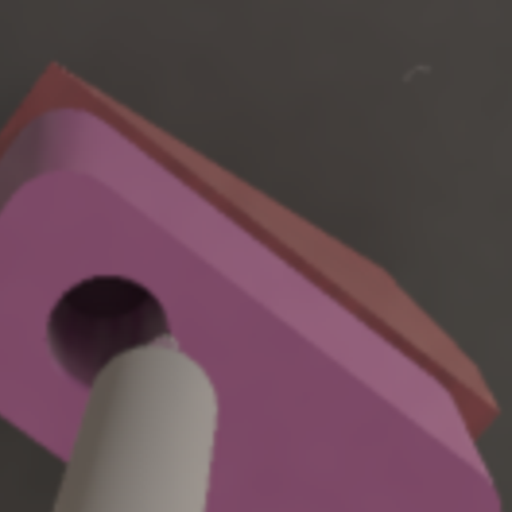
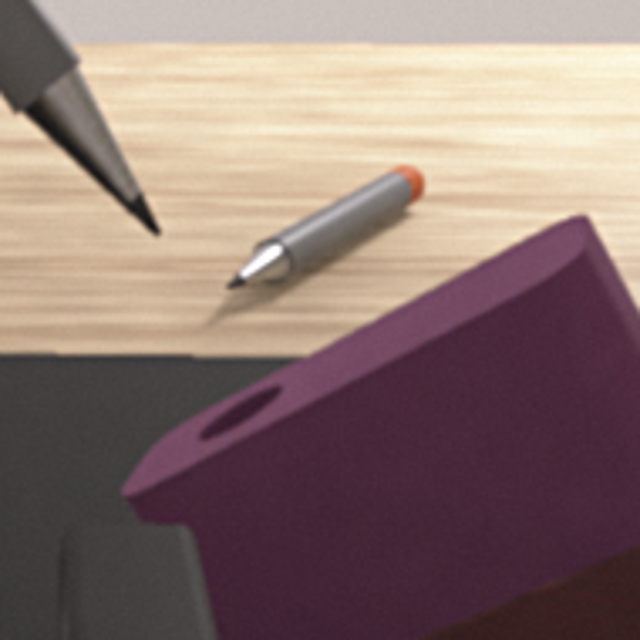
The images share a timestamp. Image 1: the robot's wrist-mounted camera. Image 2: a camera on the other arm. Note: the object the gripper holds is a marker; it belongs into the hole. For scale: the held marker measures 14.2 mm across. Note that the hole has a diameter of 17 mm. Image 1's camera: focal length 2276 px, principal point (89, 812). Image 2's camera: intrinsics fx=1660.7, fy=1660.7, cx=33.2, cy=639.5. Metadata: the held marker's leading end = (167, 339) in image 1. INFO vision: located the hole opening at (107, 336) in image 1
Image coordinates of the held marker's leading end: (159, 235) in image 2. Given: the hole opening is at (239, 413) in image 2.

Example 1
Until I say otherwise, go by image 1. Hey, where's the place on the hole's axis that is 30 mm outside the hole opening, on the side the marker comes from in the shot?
(110, 403)

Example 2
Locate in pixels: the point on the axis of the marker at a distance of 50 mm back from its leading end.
(140, 465)

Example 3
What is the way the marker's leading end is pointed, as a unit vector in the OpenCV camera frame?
[0.09, -0.44, 0.89]

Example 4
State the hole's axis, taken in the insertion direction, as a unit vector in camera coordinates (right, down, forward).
[0.00, -0.46, 0.89]

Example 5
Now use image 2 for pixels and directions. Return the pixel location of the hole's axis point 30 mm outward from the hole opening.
(145, 261)

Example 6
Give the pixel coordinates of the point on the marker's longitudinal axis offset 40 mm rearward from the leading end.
(12, 39)

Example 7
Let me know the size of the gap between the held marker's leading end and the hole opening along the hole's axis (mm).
31.5 mm

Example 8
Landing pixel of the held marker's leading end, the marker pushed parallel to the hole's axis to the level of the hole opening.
(254, 390)

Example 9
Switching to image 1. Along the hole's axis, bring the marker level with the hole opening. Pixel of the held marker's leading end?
(159, 274)

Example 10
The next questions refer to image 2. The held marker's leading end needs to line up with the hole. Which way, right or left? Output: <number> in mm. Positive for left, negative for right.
4.2

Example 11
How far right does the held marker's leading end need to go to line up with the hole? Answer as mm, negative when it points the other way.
-4.2

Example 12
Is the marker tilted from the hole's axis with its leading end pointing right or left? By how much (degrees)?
Right, 5.3°

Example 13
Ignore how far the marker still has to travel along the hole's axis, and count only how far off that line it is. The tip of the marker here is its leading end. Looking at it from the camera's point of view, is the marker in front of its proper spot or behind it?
behind

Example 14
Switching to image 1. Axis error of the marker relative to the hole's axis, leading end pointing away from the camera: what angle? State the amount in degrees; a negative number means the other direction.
1.5
